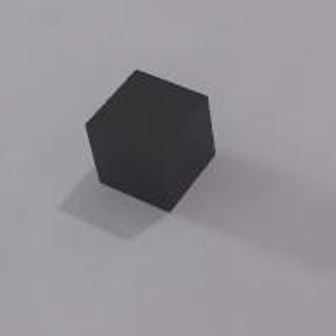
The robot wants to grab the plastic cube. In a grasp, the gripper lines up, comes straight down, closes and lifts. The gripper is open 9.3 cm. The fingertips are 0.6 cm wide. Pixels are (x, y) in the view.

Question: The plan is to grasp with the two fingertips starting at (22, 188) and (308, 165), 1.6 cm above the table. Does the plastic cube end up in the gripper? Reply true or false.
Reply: false
